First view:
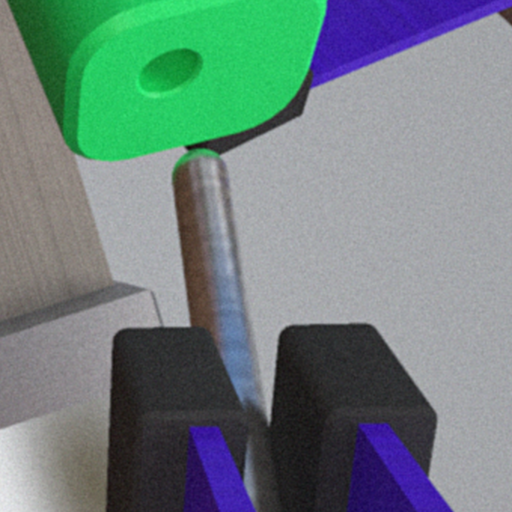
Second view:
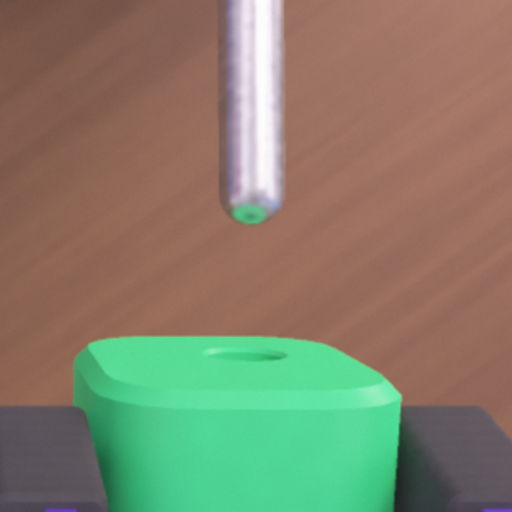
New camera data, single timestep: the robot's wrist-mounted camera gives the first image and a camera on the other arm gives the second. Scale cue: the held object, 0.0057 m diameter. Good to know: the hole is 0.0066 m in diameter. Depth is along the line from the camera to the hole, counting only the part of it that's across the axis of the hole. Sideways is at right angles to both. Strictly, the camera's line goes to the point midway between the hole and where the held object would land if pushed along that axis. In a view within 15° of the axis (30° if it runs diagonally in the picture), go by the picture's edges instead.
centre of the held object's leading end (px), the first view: (197, 155)
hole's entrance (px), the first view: (169, 73)
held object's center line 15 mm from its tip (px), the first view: (215, 281)
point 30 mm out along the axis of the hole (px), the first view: (282, 308)
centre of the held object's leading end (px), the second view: (252, 224)
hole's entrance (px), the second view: (244, 353)
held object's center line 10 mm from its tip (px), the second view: (251, 111)
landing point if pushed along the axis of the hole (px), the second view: (246, 351)
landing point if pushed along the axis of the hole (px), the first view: (158, 73)

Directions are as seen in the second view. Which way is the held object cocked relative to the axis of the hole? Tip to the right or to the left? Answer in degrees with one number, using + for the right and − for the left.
+3

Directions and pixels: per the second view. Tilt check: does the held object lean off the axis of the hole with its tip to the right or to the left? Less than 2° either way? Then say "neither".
right

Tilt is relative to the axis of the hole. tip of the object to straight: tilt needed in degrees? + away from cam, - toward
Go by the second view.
+14°

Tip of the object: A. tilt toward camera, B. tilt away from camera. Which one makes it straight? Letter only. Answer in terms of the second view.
B

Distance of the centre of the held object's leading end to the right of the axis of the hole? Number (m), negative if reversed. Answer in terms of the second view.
0.000
